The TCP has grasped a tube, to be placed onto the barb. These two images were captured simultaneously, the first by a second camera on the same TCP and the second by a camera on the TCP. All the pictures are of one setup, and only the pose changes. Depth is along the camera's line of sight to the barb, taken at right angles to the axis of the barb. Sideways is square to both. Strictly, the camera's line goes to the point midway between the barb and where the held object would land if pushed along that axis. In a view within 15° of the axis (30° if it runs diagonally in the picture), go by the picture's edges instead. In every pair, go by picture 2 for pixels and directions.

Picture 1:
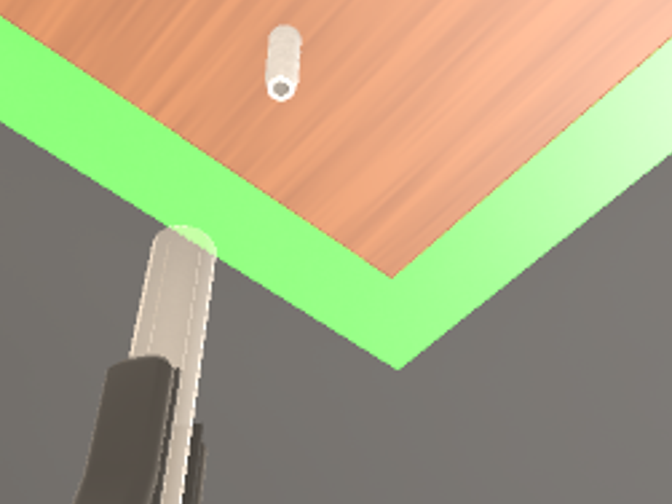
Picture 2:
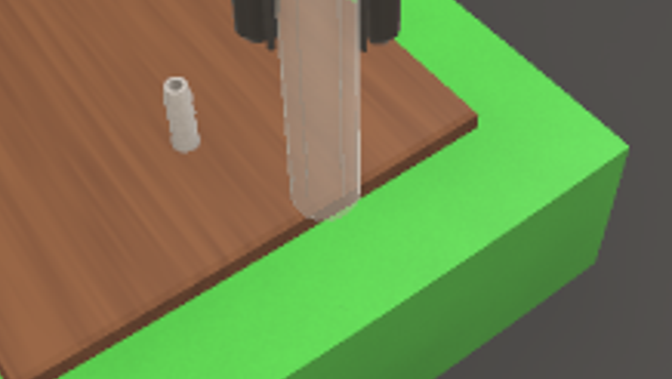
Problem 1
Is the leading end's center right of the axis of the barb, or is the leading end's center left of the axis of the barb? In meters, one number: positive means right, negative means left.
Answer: 0.0186
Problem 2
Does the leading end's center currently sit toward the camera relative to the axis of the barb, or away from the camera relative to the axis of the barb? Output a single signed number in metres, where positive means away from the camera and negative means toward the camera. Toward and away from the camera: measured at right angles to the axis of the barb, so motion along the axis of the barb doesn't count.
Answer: -0.0233
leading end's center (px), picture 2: (325, 194)
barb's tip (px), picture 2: (175, 85)
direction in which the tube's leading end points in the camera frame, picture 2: [0.00, 0.68, 0.73]

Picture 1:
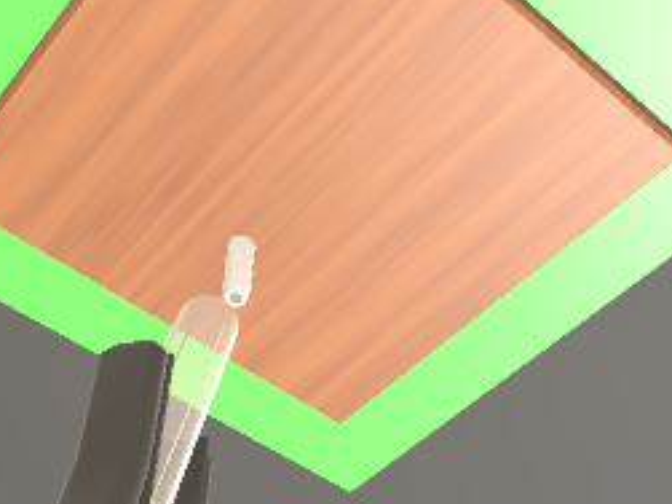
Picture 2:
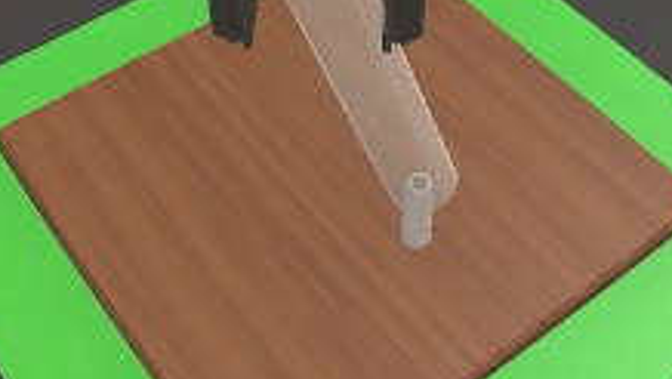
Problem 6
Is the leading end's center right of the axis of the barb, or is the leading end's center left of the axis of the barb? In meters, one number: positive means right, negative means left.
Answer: 0.0007
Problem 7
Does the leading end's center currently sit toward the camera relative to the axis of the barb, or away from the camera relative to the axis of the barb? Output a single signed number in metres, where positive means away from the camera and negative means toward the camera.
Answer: -0.0038
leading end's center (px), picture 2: (424, 186)
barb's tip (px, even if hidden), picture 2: (419, 182)
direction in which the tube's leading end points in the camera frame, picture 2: [0.32, 0.64, 0.69]

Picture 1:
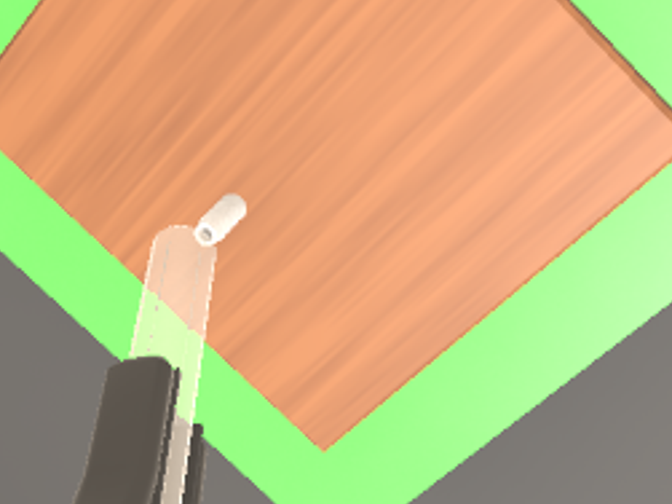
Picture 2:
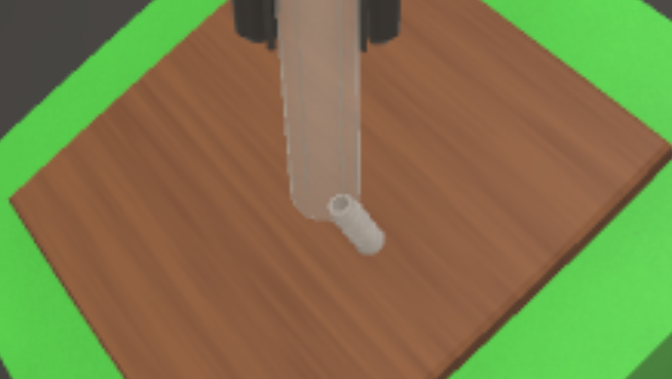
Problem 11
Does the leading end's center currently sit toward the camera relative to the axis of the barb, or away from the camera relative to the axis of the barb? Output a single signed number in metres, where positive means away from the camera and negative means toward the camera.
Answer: -0.0010
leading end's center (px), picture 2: (325, 194)
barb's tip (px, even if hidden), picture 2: (340, 204)
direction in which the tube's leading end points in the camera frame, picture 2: [0.00, 0.68, 0.73]

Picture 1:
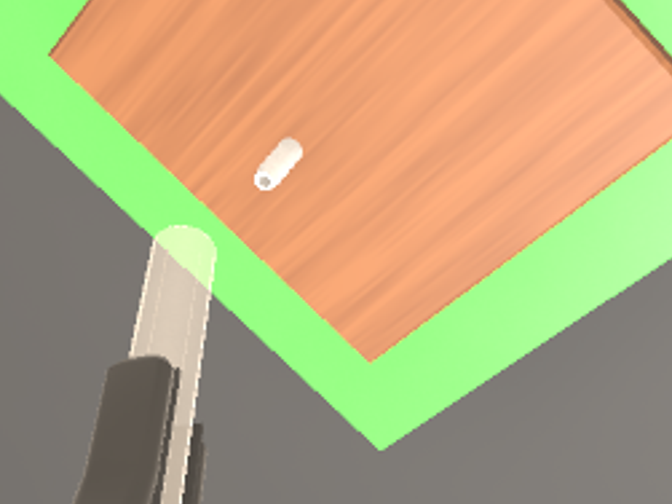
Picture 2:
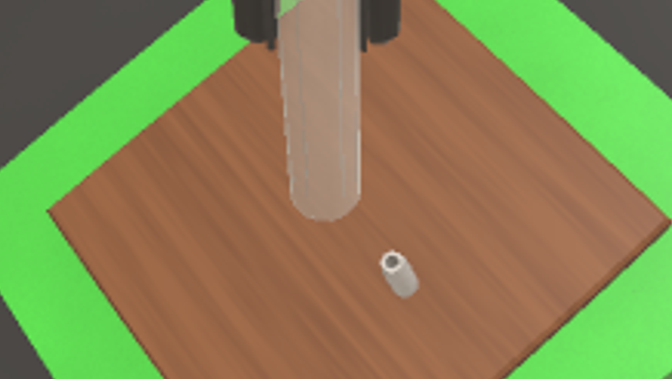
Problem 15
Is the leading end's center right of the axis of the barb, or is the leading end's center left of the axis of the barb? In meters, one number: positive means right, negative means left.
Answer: -0.0030
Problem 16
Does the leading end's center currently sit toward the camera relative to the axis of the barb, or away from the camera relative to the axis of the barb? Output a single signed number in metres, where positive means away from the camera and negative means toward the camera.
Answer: 0.0020
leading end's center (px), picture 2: (325, 194)
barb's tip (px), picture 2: (391, 262)
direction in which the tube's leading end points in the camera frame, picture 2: [0.00, 0.68, 0.73]

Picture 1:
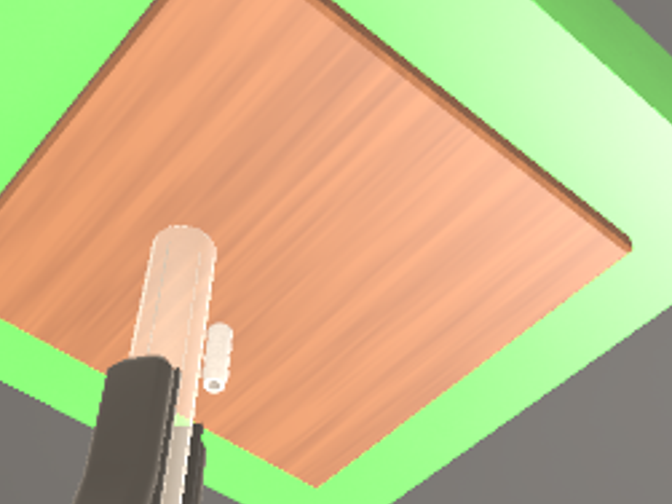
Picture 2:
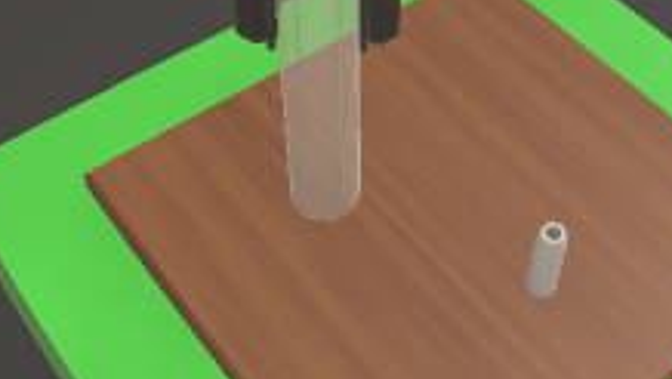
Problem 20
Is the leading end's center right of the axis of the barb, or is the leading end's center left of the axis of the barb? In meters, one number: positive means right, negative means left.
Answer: -0.0303
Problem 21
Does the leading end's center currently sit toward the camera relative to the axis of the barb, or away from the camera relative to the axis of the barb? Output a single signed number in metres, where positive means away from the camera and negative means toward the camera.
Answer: 0.0011
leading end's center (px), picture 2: (325, 194)
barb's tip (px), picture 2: (553, 232)
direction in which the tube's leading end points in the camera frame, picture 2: [0.00, 0.68, 0.73]

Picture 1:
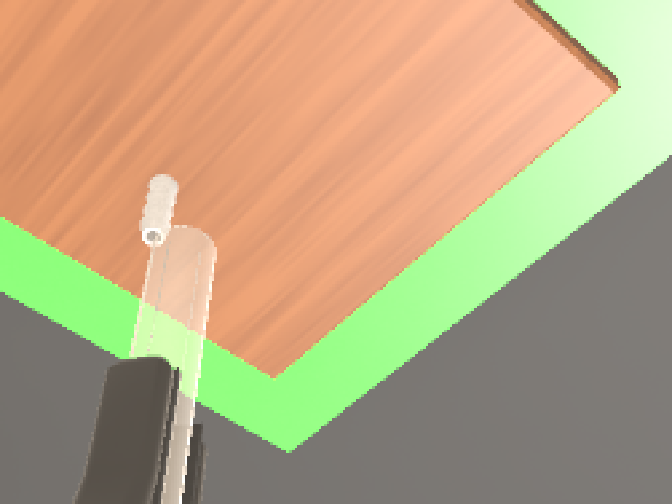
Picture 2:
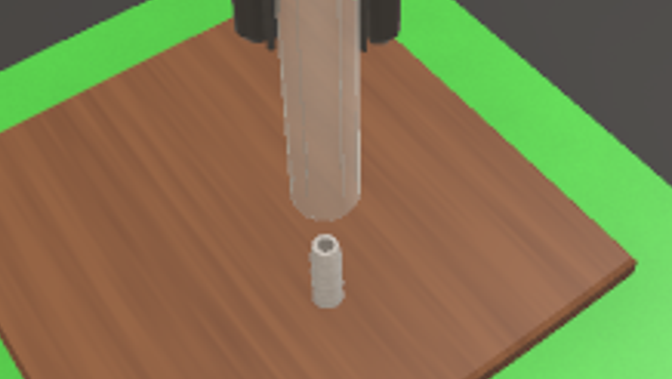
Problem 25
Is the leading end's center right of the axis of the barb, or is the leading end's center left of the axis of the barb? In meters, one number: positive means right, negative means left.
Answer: 0.0003
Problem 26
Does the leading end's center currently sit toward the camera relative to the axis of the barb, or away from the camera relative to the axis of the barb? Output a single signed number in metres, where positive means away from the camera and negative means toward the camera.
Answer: 0.0052
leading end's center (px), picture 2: (325, 194)
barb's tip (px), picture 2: (325, 245)
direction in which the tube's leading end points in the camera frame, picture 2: [0.00, 0.68, 0.73]
